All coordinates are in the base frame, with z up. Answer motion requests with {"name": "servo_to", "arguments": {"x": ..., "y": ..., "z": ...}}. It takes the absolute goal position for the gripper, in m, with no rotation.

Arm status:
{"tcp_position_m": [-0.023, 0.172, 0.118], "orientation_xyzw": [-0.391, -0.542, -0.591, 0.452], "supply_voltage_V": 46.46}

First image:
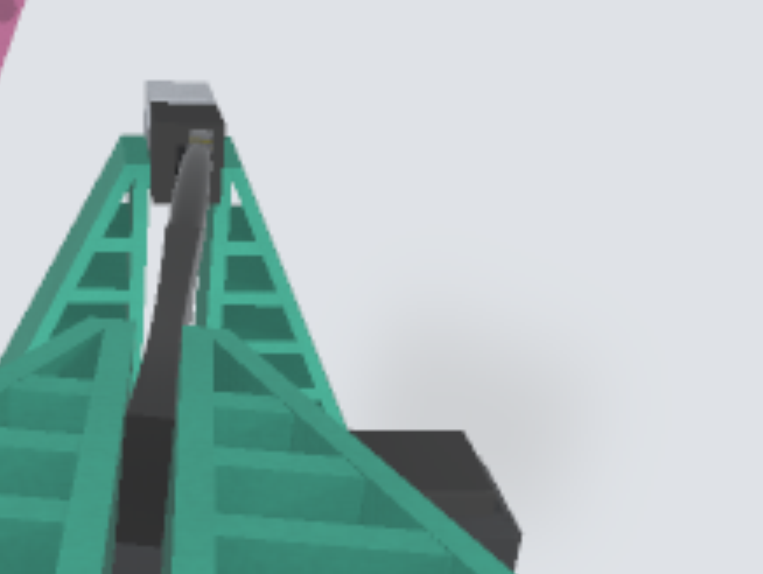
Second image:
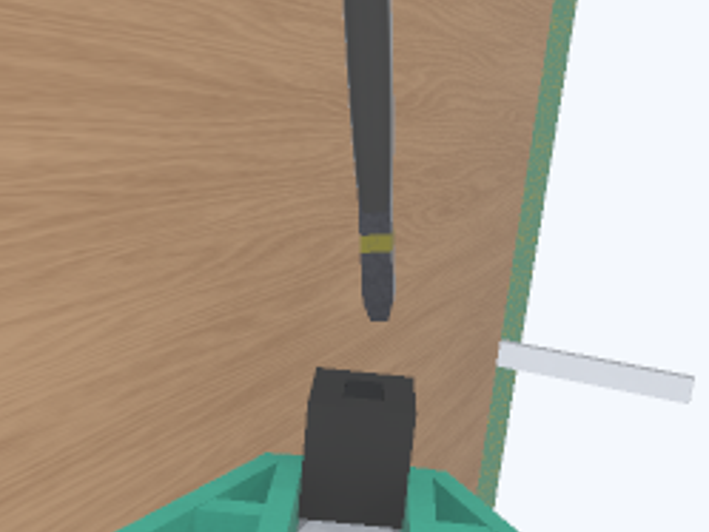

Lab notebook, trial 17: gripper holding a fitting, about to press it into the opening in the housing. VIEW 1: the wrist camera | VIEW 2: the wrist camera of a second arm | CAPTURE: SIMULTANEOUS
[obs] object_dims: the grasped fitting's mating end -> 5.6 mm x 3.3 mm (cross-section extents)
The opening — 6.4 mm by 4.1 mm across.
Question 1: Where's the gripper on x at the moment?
-0.023
